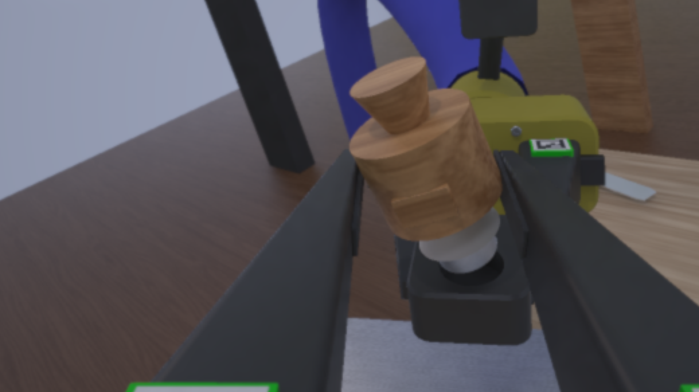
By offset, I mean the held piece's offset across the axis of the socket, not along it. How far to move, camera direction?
1.7 mm away from the camera.

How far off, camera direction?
1.7 mm too close to the camera.

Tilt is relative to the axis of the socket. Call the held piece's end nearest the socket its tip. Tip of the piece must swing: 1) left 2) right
1

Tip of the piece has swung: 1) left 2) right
2

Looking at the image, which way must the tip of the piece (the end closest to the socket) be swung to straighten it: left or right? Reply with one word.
left
